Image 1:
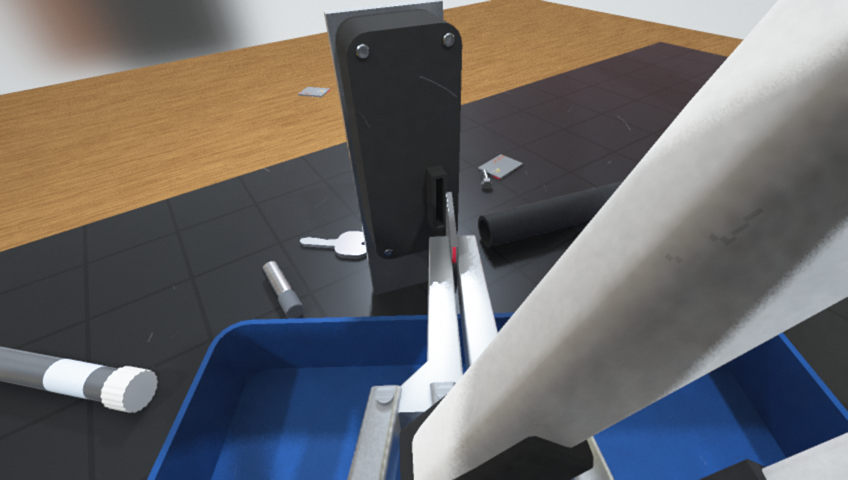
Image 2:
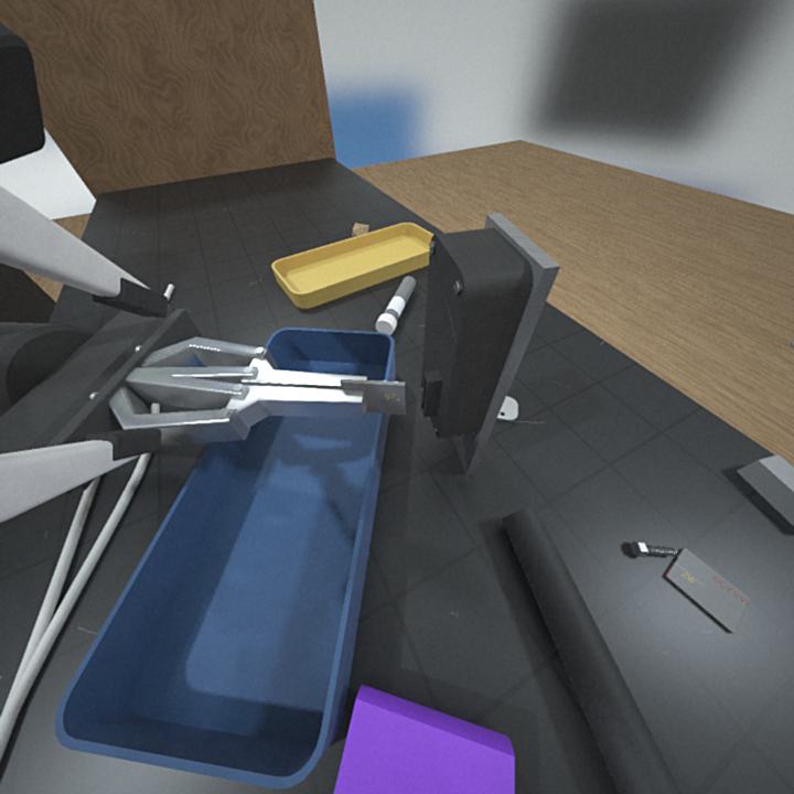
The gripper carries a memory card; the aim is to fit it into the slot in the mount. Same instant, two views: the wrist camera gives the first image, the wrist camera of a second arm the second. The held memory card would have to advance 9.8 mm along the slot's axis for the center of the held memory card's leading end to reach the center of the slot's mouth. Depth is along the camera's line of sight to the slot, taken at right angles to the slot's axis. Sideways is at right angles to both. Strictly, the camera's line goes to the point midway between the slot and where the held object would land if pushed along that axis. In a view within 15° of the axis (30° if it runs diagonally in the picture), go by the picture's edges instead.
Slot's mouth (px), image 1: (440, 203)
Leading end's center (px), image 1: (448, 215)
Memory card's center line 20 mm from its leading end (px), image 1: (452, 248)
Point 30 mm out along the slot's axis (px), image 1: (467, 247)
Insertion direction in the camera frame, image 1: [-0.32, -0.61, 0.72]
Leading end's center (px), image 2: (405, 399)
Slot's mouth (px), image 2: (424, 396)
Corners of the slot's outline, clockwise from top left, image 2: (424, 377), (426, 382), (423, 413), (422, 408)
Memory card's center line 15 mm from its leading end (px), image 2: (376, 397)
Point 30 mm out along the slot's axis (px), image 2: (366, 406)
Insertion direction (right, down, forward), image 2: [0.98, -0.18, 0.11]
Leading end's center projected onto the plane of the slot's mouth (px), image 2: (424, 396)
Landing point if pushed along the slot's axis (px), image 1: (440, 203)
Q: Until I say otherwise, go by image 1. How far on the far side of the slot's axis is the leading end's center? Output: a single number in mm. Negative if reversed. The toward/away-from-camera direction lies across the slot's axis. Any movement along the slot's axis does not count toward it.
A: -0.3
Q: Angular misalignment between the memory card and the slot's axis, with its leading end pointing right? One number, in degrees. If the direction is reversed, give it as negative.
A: +16
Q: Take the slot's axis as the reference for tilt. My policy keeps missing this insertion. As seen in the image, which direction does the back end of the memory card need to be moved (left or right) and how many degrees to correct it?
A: Right, 16 degrees
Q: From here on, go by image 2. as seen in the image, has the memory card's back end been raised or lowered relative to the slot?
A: it's been raised.
